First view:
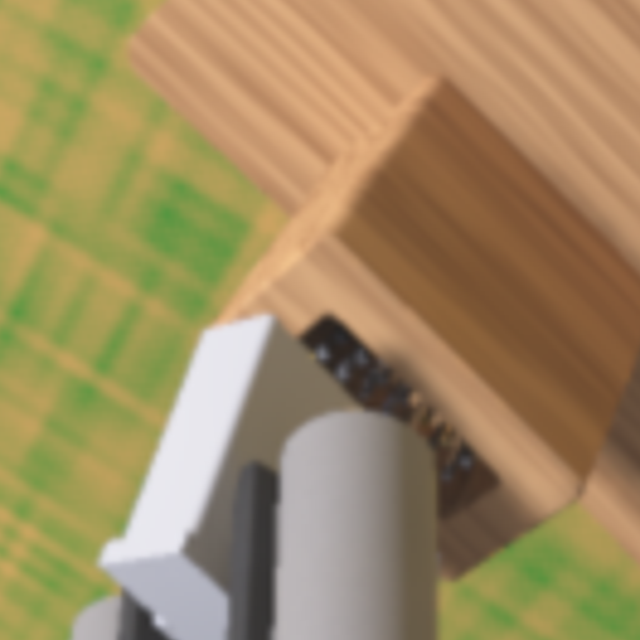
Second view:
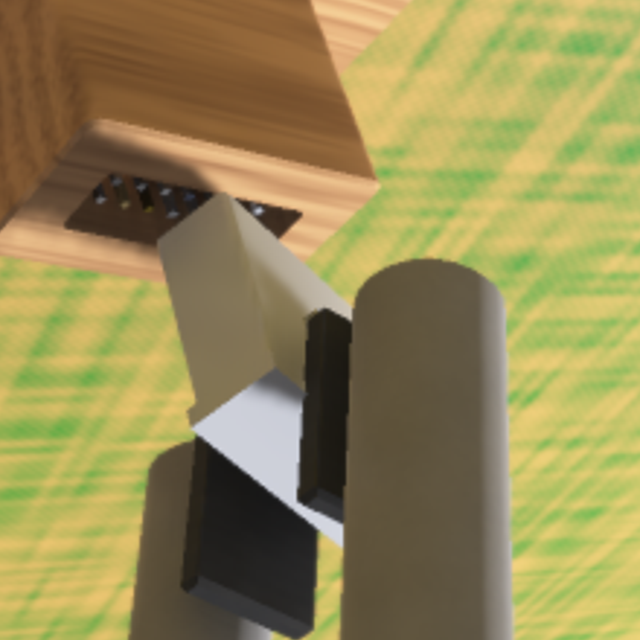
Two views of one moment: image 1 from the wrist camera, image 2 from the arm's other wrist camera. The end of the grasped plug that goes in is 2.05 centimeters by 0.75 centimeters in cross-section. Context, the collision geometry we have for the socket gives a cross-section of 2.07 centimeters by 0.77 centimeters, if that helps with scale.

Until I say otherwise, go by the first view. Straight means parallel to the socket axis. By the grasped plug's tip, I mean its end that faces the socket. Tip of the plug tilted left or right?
Left

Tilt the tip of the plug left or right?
Right

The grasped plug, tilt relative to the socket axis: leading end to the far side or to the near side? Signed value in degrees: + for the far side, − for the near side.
-16.6

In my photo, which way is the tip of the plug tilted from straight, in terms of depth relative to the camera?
Toward the camera

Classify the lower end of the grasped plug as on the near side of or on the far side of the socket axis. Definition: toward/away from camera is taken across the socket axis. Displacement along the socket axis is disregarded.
near side

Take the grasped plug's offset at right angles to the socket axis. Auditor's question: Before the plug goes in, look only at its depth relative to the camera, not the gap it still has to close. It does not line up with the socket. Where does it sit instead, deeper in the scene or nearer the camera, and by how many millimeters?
Nearer the camera, 2 mm

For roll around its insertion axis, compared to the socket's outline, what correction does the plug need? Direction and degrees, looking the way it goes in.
Counterclockwise 19.1°

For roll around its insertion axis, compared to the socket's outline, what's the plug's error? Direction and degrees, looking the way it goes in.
Clockwise 19.1°

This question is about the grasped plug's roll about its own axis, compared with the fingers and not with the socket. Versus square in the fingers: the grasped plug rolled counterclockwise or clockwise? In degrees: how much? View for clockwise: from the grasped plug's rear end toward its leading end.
clockwise, 17.3 degrees

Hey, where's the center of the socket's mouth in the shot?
[389, 418]

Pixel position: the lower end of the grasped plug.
[311, 398]

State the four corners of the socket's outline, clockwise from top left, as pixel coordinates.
[272, 357], [329, 308], [505, 480], [444, 523]

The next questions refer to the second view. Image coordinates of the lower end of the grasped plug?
[263, 282]

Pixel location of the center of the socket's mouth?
[185, 220]

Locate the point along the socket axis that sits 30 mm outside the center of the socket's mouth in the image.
[284, 534]

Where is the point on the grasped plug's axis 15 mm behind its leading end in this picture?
[299, 399]

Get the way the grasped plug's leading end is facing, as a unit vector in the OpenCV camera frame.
[-0.15, -0.69, 0.71]

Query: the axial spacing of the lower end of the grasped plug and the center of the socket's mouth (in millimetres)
5 mm

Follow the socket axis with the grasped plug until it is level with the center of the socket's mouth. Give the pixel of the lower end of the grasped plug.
[246, 231]

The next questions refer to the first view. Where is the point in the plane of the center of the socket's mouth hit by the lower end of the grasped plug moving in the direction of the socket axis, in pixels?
[332, 365]

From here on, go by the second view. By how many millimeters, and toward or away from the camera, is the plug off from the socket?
5 mm away from the camera.

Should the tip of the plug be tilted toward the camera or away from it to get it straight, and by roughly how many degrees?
Toward the camera, 19.4°

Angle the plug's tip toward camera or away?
toward
